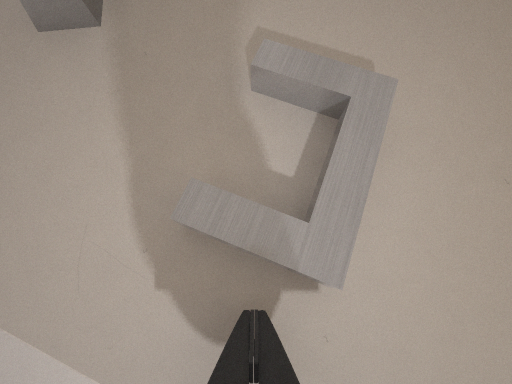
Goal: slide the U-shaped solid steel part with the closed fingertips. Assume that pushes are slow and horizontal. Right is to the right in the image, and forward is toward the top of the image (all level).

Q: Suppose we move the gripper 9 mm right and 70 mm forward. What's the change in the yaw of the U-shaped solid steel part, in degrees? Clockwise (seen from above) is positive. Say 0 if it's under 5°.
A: 7
